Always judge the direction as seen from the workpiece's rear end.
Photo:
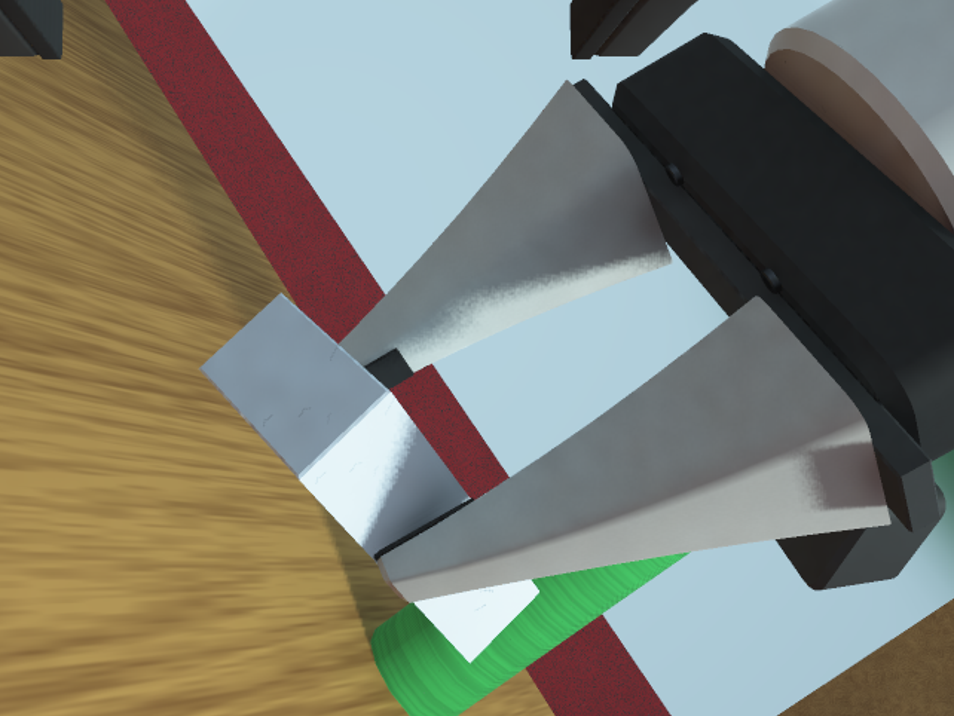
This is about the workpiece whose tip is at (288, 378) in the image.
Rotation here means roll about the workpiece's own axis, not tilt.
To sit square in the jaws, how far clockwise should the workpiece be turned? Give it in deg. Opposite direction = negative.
-17.1

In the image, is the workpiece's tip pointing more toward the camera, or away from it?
Toward

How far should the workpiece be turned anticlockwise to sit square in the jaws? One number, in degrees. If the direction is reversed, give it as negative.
17.1
